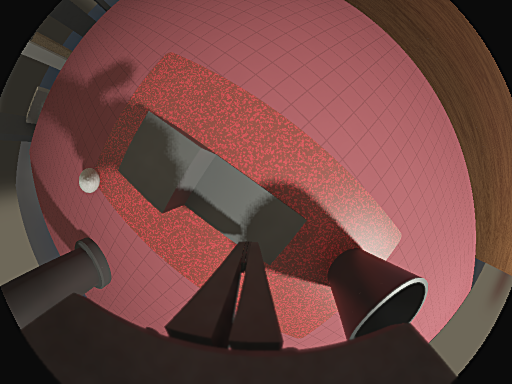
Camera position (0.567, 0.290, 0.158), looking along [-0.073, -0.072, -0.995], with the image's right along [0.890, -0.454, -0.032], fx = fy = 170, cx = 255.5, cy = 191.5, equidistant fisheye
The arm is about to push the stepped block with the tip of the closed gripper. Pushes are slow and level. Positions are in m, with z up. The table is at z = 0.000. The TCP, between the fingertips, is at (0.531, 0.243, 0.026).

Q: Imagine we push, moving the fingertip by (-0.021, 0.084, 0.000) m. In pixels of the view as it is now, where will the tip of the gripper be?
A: (181, 167)

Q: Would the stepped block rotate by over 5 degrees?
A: No
